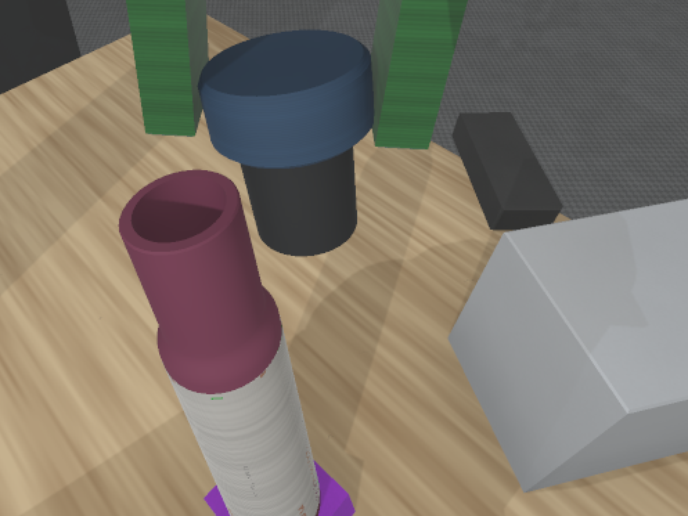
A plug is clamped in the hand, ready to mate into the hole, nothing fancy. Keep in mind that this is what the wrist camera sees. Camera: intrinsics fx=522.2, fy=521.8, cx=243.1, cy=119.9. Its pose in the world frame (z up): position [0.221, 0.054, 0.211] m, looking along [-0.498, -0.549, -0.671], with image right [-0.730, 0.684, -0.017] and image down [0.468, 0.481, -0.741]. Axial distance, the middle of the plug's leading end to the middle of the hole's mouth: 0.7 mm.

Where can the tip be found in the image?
(306, 220)
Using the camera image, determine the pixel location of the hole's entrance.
(178, 207)
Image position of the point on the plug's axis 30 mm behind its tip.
(282, 70)
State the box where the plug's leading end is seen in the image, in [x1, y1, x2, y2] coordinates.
[257, 190, 357, 256]
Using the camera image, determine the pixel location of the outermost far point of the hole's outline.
(175, 178)
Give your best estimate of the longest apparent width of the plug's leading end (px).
100 px
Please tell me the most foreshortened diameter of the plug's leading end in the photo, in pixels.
65 px
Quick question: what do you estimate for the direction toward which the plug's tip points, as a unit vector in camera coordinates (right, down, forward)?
[0.18, 0.87, 0.47]
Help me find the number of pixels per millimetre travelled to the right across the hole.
5.0
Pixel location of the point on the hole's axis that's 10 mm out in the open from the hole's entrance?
(165, 168)
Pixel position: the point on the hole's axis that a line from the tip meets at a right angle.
(177, 204)
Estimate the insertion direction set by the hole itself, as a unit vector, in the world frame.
[0.00, 0.25, -0.97]
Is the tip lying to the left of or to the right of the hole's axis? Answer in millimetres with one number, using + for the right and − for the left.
23
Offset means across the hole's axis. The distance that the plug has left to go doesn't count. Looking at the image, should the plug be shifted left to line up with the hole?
Yes
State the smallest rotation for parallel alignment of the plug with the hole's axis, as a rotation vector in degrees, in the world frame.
[-2, 2, 1]
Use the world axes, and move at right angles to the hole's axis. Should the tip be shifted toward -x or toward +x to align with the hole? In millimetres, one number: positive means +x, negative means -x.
12
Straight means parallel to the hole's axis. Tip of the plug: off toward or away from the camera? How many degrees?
Toward, 3°
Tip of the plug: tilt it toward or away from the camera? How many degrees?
Away, 3°
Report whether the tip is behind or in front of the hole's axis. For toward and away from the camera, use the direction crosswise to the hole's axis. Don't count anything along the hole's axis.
In front
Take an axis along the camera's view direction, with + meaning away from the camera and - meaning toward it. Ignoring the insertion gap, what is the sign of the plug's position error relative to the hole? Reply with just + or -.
-
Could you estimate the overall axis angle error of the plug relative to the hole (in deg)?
3°
